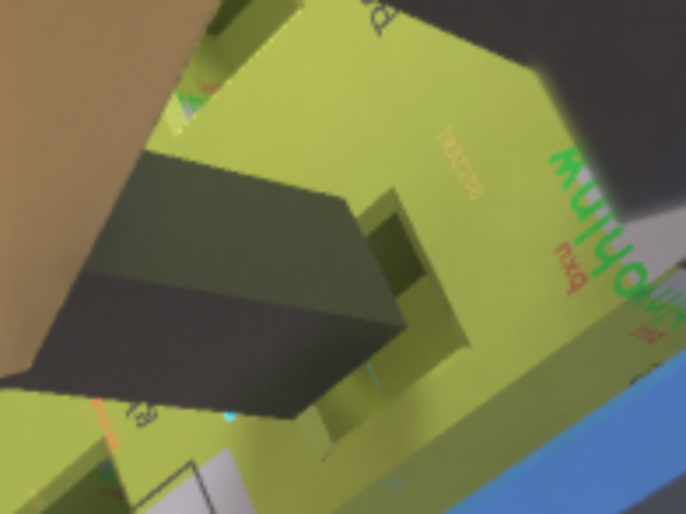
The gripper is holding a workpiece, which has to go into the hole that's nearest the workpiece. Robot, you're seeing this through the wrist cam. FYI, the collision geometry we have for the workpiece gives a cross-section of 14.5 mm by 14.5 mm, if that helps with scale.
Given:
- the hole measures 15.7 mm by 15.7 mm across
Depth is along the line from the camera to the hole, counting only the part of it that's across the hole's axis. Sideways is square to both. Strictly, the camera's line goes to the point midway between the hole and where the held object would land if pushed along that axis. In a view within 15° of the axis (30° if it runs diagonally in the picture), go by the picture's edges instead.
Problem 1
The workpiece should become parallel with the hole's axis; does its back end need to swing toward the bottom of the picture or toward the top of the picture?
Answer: Up
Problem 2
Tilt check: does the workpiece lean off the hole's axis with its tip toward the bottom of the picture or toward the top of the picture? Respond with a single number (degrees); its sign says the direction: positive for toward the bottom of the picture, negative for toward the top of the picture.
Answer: -2
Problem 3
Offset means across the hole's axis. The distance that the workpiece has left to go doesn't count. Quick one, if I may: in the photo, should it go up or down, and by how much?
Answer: Down, 0.7 mm
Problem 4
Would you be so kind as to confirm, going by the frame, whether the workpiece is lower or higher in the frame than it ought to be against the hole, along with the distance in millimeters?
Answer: Higher, 0.7 mm
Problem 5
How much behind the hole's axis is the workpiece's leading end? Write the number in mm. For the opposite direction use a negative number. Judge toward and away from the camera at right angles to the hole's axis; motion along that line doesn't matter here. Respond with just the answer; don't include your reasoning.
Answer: +0.8
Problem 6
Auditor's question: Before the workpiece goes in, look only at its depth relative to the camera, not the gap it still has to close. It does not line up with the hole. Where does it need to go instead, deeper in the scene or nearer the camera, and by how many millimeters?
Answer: Nearer the camera, 0.8 mm
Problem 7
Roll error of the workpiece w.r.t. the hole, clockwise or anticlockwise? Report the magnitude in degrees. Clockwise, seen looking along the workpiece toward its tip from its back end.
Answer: 0°
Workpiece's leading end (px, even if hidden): (321, 312)
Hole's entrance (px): (354, 327)
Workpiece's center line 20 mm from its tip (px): (181, 287)
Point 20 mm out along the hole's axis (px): (221, 295)
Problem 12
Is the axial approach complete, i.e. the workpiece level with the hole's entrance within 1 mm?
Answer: No
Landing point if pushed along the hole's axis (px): (350, 319)
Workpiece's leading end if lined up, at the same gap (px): (325, 320)
